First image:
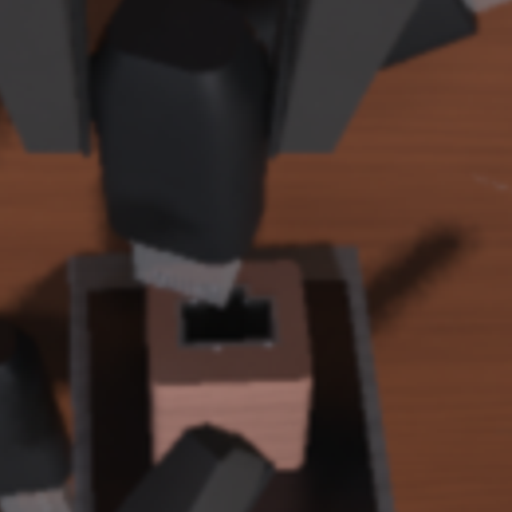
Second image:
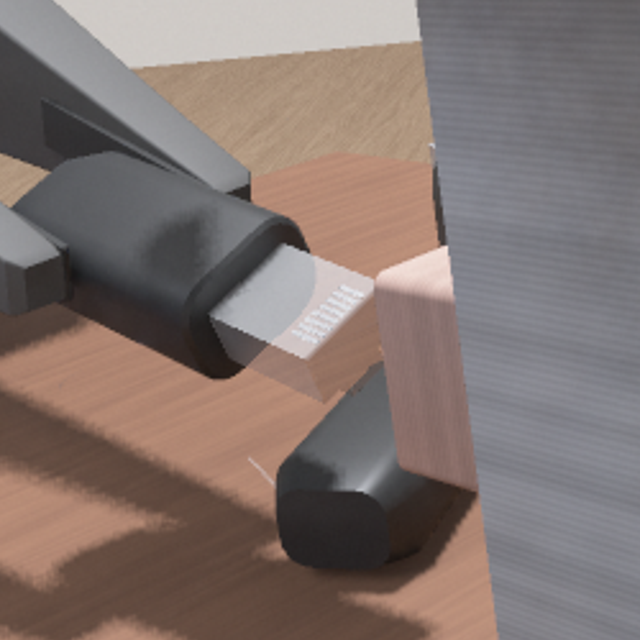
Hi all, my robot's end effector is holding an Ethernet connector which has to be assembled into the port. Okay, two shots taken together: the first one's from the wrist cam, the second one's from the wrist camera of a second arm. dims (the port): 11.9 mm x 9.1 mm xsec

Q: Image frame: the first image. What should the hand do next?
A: Tilt the Ethernet connector's rear end 10.1° away from the camera, pivoting on its leading end. Turn it 23.7° counterclockwise, as seen from its rear end. Move the Ethernet connector 0.0051 m right. Then push it straight in.
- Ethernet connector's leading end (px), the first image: (189, 272)
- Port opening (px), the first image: (227, 321)
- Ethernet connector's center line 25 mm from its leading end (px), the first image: (183, 164)
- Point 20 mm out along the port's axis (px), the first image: (230, 221)
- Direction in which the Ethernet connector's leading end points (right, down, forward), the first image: [0.05, 0.37, 0.93]
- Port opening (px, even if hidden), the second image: (463, 342)
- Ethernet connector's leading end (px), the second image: (354, 343)
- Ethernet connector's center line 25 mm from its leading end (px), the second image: (193, 273)
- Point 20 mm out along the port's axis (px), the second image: (329, 312)
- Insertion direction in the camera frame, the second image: [0.69, 0.13, -0.71]
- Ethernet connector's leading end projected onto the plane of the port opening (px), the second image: (426, 360)
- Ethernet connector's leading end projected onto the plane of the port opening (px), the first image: (188, 322)
